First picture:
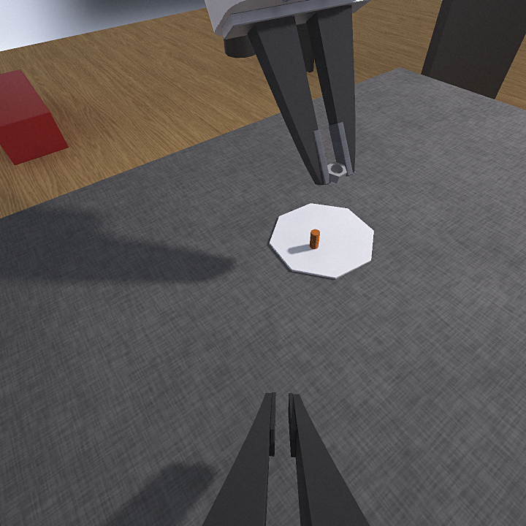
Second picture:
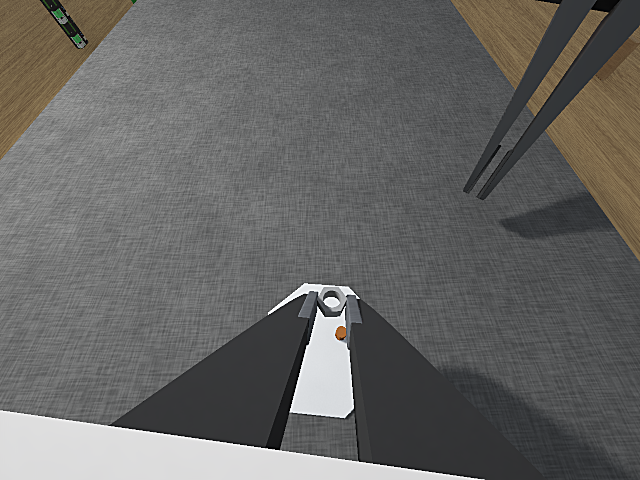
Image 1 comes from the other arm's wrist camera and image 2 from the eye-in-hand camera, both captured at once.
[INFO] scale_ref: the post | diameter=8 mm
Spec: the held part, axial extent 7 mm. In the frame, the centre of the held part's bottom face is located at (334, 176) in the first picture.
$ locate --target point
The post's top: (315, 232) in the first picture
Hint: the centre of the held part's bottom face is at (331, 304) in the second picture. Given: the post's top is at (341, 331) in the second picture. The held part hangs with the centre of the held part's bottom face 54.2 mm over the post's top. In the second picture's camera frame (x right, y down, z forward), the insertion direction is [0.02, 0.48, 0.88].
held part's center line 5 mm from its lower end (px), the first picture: (336, 170)
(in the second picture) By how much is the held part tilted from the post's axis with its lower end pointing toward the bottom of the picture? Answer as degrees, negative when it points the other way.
11.0
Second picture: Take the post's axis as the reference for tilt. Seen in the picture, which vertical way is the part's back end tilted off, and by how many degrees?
Up, 11.0°
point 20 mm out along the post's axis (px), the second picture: (343, 327)
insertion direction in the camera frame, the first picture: [0.03, 0.65, 0.76]
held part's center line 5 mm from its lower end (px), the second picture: (331, 300)
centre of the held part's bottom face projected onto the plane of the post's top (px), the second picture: (330, 323)
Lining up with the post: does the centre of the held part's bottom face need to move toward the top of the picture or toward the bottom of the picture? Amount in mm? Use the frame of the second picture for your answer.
down, 5 mm
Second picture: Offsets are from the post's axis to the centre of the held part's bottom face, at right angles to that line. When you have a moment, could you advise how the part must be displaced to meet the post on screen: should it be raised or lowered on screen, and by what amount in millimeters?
Lowered, 5 mm
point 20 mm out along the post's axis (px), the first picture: (317, 213)
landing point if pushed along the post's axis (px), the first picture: (326, 231)
